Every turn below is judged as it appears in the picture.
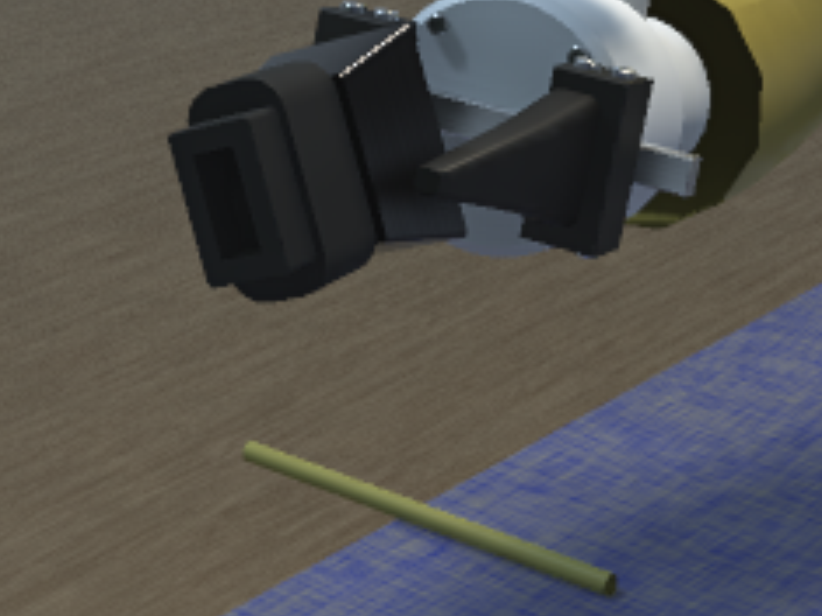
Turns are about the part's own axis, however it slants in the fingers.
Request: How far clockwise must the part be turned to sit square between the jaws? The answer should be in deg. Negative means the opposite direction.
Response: 26
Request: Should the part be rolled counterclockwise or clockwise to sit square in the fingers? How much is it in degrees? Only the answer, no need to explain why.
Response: clockwise, 26°
